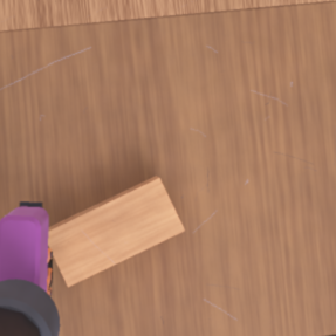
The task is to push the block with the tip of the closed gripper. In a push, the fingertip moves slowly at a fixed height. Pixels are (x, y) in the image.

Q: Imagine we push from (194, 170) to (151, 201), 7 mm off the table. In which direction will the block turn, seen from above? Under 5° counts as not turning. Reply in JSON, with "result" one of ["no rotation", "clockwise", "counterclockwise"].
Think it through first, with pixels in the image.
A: In the image, it goes mostly left.
The center of mass is at (113, 229).
The push's line passes through the center of mass.
Pushing left, through the center of mass, slides it with almost no turn.
Answer: {"result": "no rotation"}
